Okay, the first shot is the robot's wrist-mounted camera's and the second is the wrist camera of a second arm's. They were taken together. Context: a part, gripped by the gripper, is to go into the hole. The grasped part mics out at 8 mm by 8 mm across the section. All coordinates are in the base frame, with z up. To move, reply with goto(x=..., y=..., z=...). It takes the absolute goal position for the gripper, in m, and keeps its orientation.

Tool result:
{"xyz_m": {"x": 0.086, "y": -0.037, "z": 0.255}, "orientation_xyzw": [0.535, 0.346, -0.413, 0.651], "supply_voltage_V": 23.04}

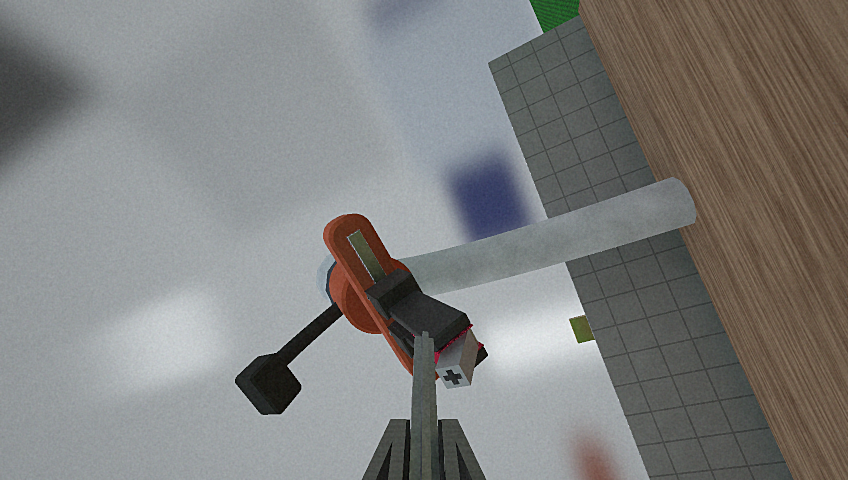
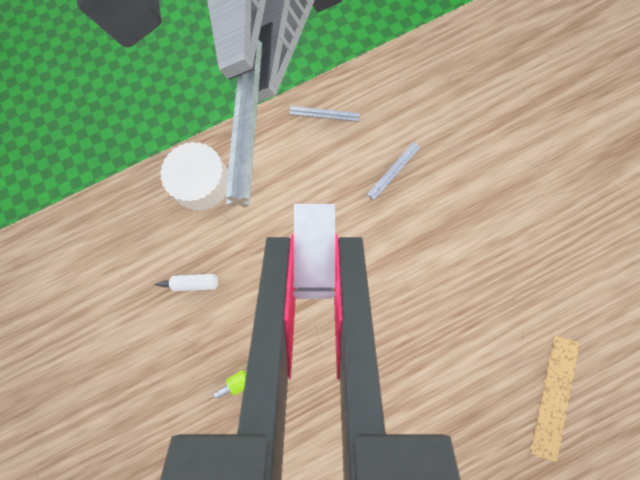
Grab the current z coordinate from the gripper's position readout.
0.255
